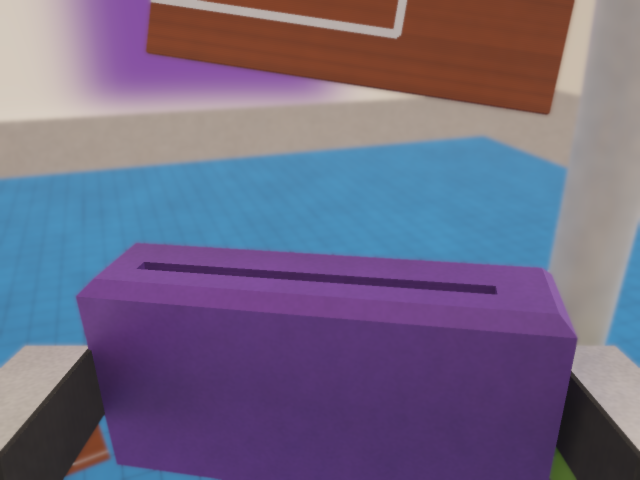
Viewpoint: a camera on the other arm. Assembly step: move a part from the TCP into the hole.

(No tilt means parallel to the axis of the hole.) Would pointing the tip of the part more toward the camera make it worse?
Yes
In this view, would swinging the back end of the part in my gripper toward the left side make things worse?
No
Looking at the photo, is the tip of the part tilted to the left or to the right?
To the left.
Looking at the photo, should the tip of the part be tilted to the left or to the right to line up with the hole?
To the right.
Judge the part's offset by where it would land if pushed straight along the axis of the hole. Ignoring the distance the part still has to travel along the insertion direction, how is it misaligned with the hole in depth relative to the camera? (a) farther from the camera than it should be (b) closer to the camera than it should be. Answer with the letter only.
a
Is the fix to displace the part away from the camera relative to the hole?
No
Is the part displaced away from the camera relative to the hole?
Yes
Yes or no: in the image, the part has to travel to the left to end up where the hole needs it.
Yes
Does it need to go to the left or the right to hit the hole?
left
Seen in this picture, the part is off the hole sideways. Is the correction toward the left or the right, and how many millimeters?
Toward the left, 5.8 mm
